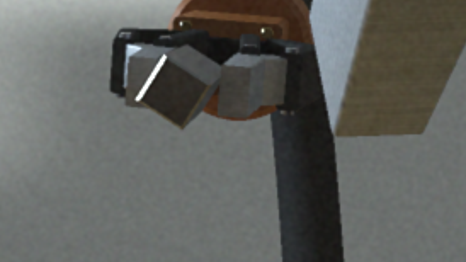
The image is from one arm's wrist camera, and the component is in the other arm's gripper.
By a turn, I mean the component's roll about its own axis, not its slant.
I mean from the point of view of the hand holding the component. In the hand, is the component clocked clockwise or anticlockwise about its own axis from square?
Anticlockwise

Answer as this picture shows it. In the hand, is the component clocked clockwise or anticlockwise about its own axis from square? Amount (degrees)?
Clockwise, 28°

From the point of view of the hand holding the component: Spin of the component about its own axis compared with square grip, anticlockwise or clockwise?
Anticlockwise
